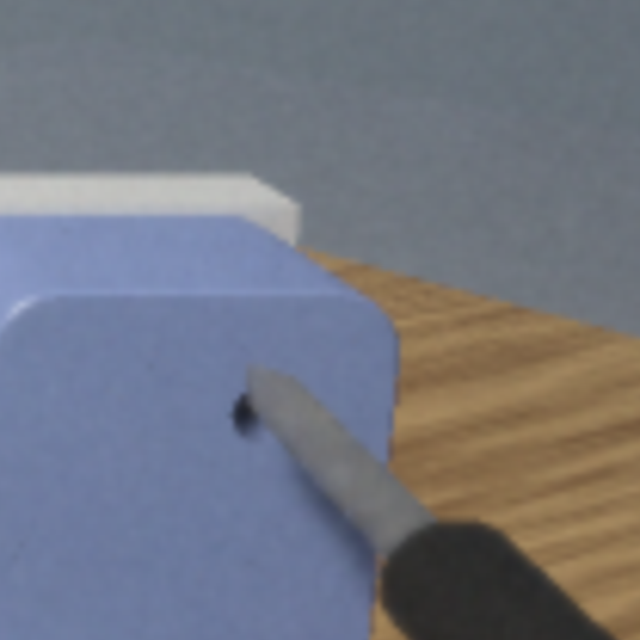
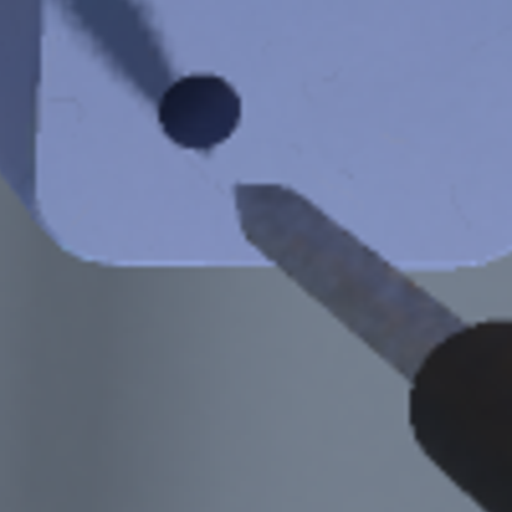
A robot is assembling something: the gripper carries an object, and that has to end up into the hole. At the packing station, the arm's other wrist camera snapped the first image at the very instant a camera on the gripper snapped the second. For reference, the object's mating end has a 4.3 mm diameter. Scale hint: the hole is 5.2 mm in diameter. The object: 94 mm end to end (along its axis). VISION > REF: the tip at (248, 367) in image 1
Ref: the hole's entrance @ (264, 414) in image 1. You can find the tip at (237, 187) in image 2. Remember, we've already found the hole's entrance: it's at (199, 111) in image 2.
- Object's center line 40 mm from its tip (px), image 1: (476, 609)
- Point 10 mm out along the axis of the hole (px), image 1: (311, 458)
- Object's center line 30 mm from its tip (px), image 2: (443, 357)
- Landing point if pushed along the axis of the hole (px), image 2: (229, 179)
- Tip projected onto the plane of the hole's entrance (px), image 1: (242, 361)

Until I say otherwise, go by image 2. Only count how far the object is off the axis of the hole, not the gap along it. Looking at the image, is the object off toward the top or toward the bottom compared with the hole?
It's off toward the bottom of the image.

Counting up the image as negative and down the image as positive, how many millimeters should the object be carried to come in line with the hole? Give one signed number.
-4.6 mm

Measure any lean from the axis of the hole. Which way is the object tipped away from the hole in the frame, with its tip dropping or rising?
dropping

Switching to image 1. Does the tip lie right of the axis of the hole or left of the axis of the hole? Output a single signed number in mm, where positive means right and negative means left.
-2.3

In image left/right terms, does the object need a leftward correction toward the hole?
No
